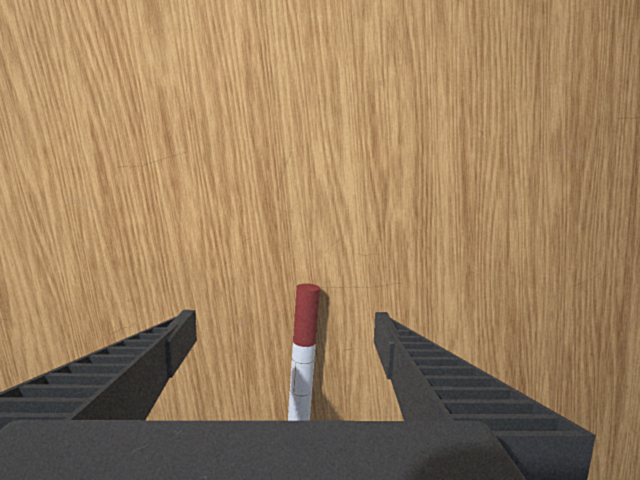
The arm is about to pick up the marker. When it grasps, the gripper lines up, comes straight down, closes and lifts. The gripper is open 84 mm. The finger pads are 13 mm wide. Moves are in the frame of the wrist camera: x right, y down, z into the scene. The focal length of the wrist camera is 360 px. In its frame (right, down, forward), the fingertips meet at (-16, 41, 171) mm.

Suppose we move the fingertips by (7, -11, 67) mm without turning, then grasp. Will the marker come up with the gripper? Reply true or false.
false

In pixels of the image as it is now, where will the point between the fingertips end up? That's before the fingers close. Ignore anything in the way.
(305, 286)
